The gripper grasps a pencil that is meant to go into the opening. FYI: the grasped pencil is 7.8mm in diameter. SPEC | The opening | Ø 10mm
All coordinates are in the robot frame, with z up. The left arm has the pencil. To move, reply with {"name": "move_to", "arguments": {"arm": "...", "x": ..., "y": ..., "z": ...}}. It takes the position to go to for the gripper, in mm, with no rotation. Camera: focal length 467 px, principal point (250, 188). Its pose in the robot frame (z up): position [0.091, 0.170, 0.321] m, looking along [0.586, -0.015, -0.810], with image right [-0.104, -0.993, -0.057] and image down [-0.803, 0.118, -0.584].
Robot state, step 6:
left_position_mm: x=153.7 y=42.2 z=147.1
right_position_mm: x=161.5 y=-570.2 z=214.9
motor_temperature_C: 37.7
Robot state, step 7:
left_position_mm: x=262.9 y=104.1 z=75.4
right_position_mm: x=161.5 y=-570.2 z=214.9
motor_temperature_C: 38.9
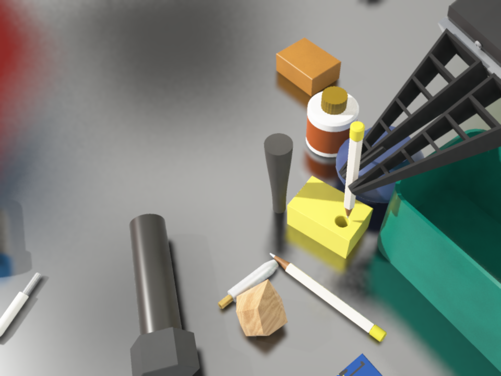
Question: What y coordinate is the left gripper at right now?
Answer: 104.1
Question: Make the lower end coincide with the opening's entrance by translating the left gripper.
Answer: {"name": "move_to", "arguments": {"arm": "left", "x": 262.8, "y": 107.7, "z": 72.3}}
